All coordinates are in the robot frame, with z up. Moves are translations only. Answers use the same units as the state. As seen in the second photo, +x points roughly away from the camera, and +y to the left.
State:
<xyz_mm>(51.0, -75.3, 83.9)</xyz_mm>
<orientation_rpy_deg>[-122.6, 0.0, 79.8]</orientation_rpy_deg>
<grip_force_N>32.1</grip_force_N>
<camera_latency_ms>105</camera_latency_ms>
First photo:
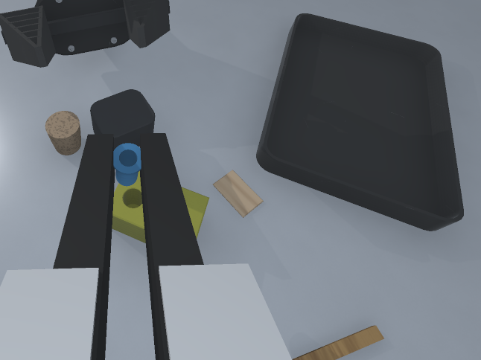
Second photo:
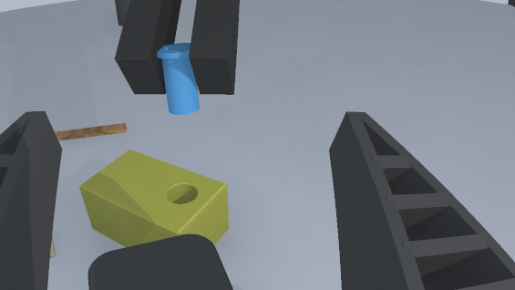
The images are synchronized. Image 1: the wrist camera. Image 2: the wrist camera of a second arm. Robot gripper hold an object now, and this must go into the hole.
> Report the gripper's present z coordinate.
83.9 mm
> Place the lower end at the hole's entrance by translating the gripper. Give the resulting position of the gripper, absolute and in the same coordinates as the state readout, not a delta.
(48.2, -70.7, 44.3)
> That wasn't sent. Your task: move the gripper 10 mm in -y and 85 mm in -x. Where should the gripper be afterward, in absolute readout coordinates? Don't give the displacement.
(-34.0, -85.3, 83.9)
